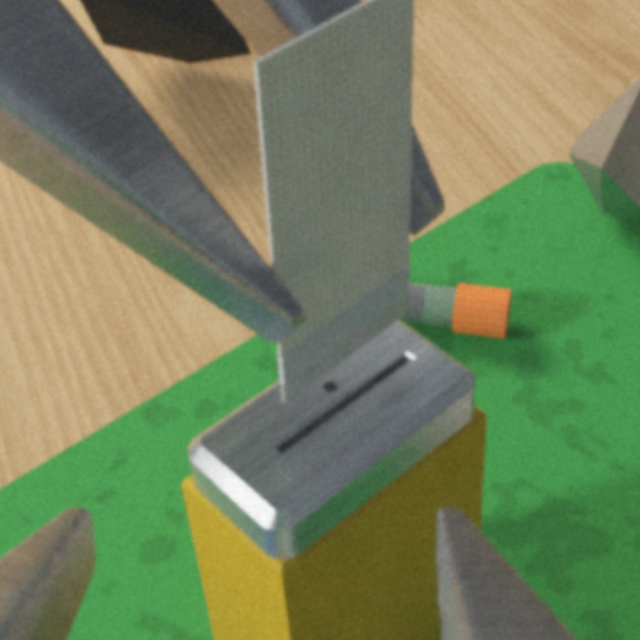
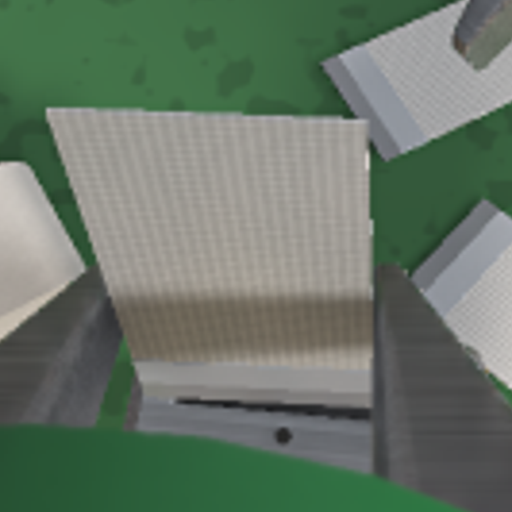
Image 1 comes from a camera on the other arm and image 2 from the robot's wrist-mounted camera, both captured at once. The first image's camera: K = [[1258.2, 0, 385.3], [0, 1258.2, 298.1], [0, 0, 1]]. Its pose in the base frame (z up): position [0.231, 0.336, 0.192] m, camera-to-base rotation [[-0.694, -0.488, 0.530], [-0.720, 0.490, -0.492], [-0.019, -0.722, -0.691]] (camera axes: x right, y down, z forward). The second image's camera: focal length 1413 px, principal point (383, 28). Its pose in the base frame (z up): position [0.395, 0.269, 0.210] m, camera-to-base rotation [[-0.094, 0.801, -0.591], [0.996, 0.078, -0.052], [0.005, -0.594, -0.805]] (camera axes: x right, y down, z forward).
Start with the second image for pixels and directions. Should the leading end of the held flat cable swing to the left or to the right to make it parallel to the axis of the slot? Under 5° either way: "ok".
ok

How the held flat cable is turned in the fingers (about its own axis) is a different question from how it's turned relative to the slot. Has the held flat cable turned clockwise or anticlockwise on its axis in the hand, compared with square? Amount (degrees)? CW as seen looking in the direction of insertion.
3° clockwise

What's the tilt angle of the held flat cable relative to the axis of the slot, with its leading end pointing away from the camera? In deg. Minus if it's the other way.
-1

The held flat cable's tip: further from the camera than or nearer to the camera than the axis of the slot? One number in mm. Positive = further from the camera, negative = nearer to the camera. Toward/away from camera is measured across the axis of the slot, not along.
-1.3

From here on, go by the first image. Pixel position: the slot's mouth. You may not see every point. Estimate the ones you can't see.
(346, 400)

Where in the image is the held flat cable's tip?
(347, 354)

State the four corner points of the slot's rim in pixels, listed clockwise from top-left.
(275, 446), (406, 352), (412, 357), (282, 452)

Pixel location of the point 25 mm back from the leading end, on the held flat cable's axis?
(344, 231)

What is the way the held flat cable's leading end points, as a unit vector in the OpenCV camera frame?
[0.00, 0.72, 0.69]

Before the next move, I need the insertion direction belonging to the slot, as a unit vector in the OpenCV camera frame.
[0.02, 0.72, 0.69]

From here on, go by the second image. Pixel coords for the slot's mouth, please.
(287, 406)

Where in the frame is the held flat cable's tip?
(260, 398)

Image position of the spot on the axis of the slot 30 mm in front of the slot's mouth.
(273, 297)

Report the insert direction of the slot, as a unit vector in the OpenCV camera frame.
[0.00, 0.59, 0.80]

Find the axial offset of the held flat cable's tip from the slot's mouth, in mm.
6.9

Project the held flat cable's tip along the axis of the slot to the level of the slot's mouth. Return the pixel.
(264, 420)

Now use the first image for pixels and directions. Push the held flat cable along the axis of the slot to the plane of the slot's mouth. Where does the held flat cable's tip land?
(349, 384)
